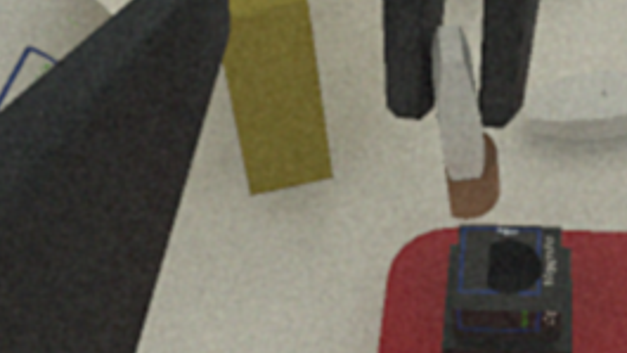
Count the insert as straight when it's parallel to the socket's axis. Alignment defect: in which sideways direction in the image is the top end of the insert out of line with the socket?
Left
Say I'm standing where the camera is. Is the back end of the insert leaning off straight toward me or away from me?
Toward
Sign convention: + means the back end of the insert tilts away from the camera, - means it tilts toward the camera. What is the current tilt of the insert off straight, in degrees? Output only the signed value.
-6
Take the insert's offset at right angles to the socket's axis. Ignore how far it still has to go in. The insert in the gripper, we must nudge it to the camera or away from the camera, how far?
Away from the camera, 2 mm.
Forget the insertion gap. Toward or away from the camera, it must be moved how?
Away from the camera
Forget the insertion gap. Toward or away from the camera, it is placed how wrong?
Too much toward the camera
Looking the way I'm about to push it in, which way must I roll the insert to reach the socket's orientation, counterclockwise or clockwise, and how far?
Clockwise, 9°.
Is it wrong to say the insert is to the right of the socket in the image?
Yes
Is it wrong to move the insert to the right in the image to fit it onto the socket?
No
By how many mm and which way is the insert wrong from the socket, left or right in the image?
6 mm left
